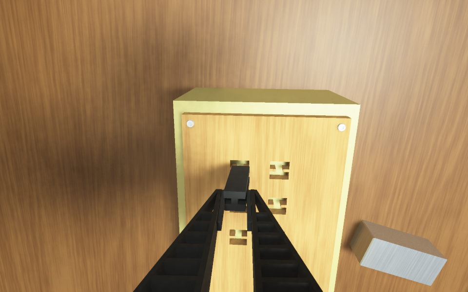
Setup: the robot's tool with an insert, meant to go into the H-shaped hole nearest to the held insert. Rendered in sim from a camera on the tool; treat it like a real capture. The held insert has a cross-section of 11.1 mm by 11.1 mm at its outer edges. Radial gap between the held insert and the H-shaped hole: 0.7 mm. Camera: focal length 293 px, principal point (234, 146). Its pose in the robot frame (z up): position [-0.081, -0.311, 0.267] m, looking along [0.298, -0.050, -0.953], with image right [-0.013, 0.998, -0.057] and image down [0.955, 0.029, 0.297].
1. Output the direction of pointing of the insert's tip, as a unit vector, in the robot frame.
[0.00, 0.05, -1.00]

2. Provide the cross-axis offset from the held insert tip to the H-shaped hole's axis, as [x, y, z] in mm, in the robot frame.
[0.0, -1.1, 0.0]

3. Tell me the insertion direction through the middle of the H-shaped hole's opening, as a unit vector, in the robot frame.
[0.00, 0.00, -1.00]

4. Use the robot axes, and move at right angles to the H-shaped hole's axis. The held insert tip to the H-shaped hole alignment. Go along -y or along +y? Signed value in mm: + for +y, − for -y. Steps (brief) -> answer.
Move right ≈ -1.1 mm, along [0.07, 1.00, 0.00]
Move to the far side ≈ 0.1 mm, along [1.00, -0.07, 0.00]
y: -1.1 × 1.0 + 0.1 × -0.07 = -1.1 mm
So: -1.1

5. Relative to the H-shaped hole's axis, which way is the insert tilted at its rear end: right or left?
left

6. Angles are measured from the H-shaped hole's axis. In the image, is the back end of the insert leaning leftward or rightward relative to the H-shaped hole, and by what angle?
Leftward, 3°

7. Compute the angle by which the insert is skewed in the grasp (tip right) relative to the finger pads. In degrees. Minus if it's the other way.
4

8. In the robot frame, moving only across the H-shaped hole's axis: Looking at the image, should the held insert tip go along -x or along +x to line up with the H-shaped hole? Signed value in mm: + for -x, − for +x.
0.0

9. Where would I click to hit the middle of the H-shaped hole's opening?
(239, 169)

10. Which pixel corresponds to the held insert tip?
(240, 174)

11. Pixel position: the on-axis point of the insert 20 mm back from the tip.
(237, 187)

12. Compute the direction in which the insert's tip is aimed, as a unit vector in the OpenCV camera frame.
[0.11, -0.29, 0.95]

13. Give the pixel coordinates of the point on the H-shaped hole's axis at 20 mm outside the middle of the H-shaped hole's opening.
(238, 181)

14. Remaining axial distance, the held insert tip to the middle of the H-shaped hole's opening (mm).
8.1 mm

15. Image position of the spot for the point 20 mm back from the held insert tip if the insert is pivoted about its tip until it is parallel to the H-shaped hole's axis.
(239, 187)

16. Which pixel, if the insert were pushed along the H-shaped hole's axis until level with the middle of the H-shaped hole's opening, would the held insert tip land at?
(241, 169)
